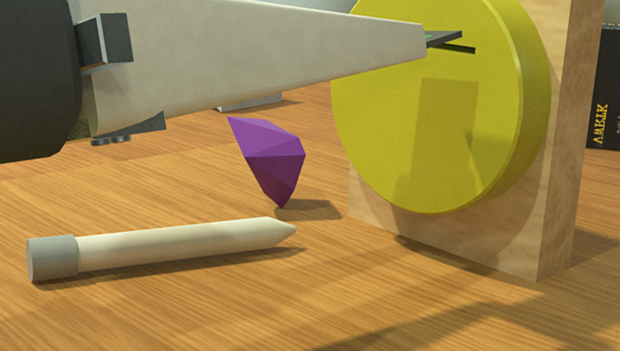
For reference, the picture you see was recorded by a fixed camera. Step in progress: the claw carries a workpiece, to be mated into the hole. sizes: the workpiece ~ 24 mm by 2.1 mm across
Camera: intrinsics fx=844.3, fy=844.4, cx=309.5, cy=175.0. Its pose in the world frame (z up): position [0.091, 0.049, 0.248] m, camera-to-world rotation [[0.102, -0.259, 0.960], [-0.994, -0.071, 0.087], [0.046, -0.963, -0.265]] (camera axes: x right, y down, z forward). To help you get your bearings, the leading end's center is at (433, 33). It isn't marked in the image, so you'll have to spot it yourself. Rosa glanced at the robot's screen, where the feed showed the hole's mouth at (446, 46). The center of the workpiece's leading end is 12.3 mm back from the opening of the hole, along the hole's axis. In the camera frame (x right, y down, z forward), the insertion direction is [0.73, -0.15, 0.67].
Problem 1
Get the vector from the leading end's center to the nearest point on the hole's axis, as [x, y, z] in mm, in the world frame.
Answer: [2.4, 2.7, -5.3]
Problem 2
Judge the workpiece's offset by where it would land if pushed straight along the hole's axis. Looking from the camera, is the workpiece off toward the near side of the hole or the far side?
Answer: Near side
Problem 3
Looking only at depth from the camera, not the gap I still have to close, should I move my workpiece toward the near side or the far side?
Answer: Toward the far side.
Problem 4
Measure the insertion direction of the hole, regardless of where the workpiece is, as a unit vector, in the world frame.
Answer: [0.76, -0.65, 0.00]
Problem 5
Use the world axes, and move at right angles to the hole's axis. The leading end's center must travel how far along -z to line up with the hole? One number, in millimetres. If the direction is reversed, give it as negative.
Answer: 5.3
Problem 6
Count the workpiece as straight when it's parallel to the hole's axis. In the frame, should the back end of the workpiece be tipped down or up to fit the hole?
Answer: up
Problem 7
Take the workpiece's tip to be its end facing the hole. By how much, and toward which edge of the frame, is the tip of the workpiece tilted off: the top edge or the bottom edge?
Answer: 9.2° toward the top edge
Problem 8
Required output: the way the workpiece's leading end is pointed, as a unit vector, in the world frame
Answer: [0.75, -0.65, 0.16]
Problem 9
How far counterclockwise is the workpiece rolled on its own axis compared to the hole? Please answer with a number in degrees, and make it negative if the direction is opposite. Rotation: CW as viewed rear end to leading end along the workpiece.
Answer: 6.5
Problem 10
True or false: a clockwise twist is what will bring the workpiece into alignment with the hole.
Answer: True
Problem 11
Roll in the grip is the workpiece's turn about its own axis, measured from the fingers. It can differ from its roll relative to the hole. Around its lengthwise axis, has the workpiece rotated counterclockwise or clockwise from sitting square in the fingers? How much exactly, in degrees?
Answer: clockwise, 9.1 degrees
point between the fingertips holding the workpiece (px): (385, 49)
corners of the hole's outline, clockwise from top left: (418, 39), (475, 47), (474, 54), (418, 46)
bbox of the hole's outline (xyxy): [418, 39, 475, 54]
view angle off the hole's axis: 37.6 degrees
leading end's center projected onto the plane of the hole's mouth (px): (455, 32)
